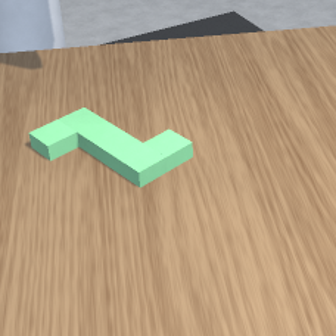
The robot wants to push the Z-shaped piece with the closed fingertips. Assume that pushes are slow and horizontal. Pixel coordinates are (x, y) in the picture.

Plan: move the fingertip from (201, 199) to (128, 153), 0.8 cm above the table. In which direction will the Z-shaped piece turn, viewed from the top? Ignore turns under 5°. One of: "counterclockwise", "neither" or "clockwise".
neither
